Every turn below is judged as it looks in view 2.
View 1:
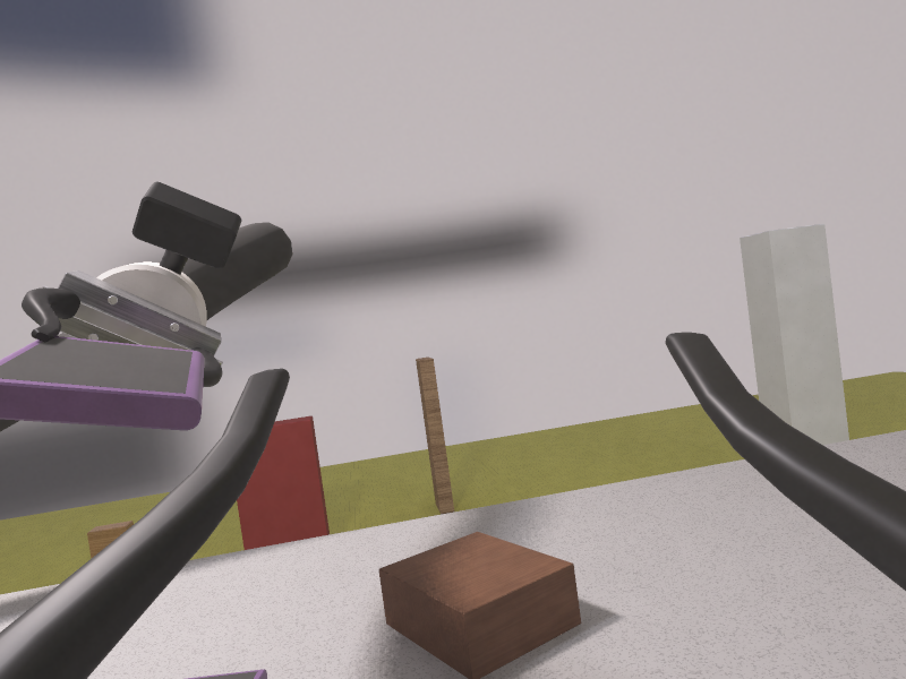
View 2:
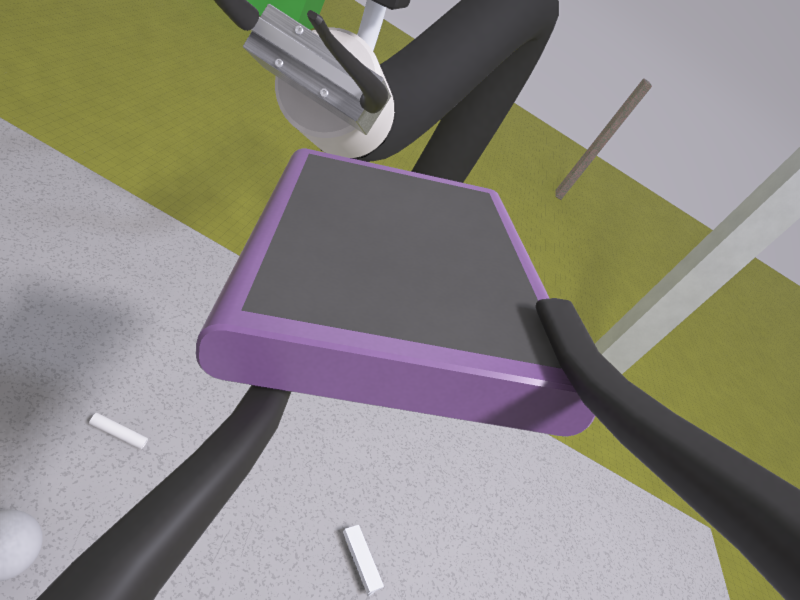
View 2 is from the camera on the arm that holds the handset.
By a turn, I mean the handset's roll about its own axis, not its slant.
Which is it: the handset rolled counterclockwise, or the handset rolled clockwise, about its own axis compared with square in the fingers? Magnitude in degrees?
Clockwise, 18°
